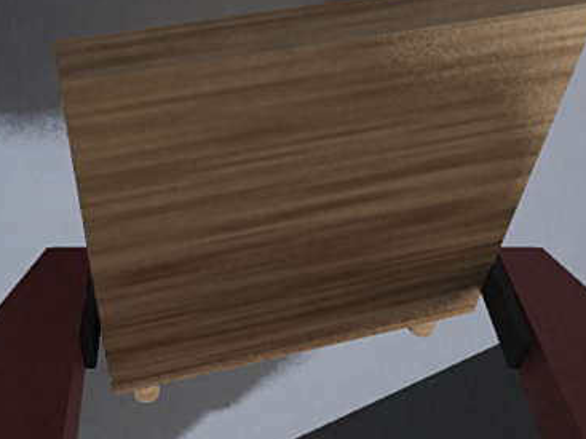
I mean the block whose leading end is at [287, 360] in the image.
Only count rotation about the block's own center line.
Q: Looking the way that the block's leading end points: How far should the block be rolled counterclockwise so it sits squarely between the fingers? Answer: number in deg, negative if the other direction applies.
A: -15
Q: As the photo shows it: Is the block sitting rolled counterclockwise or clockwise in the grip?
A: counterclockwise
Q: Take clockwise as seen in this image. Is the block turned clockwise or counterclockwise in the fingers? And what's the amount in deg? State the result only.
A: counterclockwise, 15°
